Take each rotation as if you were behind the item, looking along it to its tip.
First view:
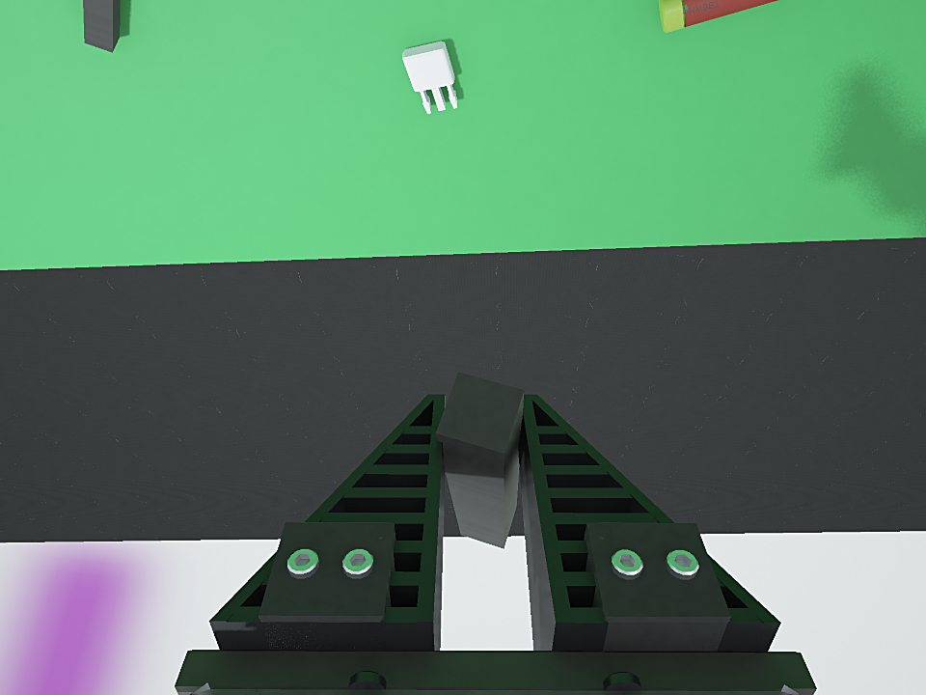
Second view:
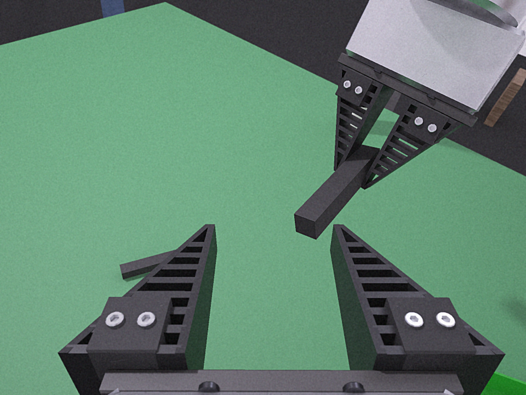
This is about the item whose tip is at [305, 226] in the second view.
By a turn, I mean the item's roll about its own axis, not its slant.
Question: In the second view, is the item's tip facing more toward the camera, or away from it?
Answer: Toward

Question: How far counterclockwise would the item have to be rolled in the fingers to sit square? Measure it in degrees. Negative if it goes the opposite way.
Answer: 18.3

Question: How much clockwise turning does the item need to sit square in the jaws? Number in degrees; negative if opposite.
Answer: -18.3
